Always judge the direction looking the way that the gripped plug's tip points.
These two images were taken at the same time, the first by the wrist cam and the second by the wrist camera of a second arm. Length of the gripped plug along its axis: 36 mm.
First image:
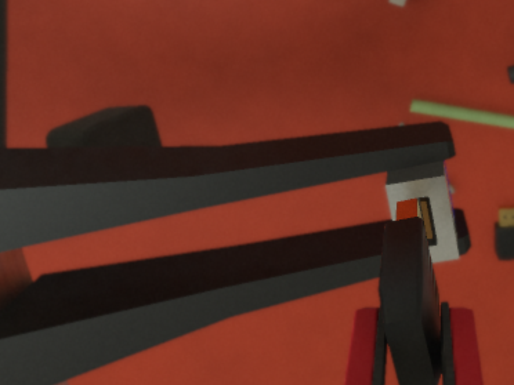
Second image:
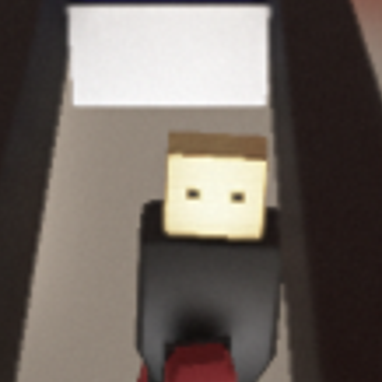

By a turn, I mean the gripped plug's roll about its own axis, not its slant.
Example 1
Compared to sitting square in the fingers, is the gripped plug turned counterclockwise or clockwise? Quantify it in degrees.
12.0° counterclockwise
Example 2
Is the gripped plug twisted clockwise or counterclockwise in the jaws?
counterclockwise
